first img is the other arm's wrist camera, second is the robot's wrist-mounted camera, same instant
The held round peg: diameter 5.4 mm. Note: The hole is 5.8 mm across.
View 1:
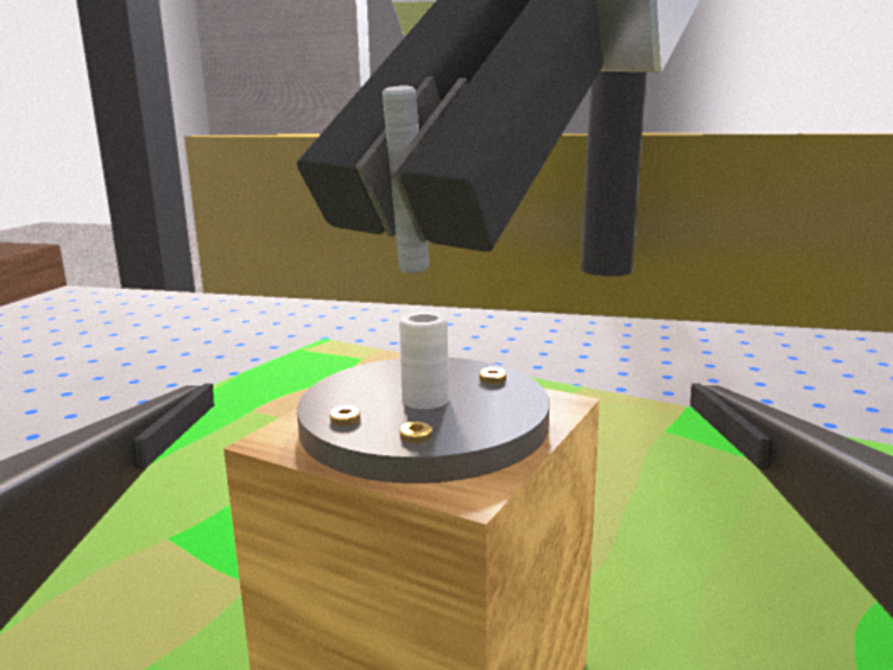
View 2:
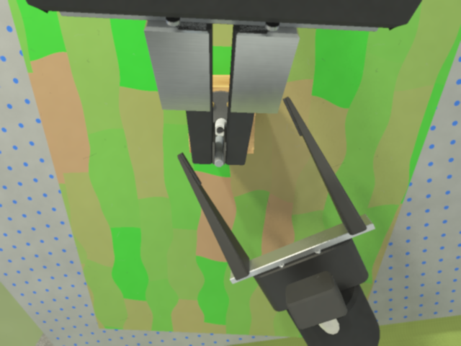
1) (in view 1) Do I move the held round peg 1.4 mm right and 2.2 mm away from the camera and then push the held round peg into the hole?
No. Tilt the held round peg's rear end 3.0° right and 10.0° away from the camera, pivoting on its tip. Then make that move, and guide it straight in.
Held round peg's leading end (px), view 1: (414, 268)
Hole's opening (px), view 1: (423, 318)
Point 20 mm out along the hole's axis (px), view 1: (420, 211)
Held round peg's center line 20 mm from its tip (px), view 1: (404, 158)
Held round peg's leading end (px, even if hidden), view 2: (219, 138)
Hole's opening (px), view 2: (220, 130)
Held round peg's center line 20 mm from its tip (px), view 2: (219, 153)
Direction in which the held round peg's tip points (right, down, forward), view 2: [-0.02, -0.60, 0.80]
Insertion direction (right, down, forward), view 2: [0.03, -0.45, 0.89]
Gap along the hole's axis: 10.0 mm
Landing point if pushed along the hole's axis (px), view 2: (220, 133)
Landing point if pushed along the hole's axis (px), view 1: (416, 321)
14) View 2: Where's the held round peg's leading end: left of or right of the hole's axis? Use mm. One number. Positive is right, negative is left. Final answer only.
0.5
